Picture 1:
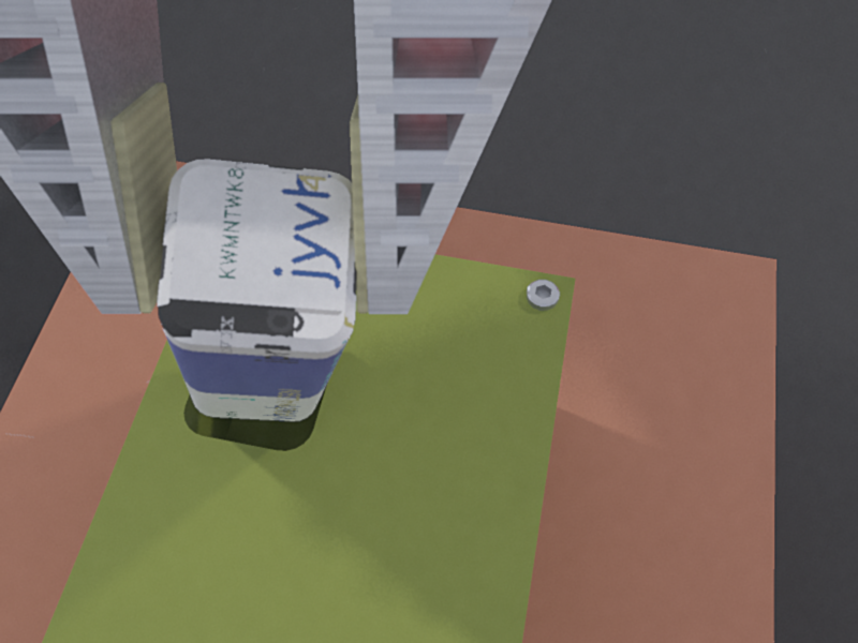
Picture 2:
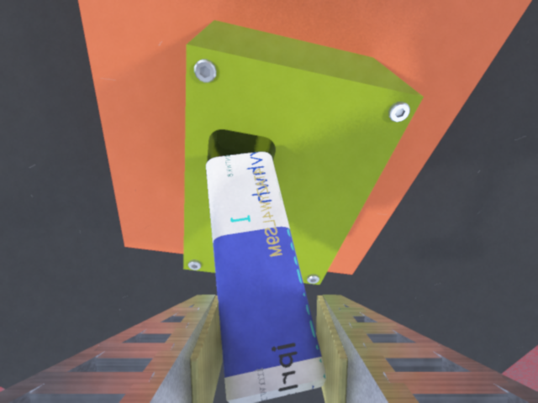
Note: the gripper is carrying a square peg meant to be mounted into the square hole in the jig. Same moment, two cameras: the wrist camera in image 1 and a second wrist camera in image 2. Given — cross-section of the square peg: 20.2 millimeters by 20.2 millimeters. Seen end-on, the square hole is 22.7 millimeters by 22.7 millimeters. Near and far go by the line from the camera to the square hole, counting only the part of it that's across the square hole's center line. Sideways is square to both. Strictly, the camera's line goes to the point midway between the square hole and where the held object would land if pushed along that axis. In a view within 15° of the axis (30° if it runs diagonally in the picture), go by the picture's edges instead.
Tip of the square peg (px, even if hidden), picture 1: [258, 359]
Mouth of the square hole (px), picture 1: [260, 384]
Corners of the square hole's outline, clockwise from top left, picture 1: [218, 318], [340, 340], [305, 456], [175, 430]
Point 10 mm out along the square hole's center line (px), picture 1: [251, 356]
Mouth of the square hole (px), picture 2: [239, 162]
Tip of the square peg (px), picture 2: [240, 172]
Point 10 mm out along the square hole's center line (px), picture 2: [237, 178]
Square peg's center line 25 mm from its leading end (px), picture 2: [251, 241]
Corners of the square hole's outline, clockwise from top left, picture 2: [209, 126], [278, 139], [265, 192], [205, 183]
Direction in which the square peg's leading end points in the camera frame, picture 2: [-0.18, -0.83, 0.52]
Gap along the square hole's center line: 7.6 mm
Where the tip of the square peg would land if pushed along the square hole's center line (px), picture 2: [241, 160]
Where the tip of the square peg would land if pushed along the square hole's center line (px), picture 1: [264, 381]
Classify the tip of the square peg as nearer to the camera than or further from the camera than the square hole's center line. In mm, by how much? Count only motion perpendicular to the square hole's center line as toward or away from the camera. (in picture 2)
0.8 mm nearer
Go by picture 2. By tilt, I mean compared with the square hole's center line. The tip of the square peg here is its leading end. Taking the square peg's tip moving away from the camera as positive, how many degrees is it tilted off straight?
-17°
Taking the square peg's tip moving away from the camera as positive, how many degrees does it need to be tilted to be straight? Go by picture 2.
17°
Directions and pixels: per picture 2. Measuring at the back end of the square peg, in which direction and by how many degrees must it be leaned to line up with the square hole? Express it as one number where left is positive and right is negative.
+13°
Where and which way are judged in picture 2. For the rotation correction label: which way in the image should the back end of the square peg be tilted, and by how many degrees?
Left, 13°
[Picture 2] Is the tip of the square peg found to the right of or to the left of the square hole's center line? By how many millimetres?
0.6 mm right
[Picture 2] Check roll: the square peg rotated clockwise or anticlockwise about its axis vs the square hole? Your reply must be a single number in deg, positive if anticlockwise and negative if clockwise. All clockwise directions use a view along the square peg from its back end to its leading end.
12
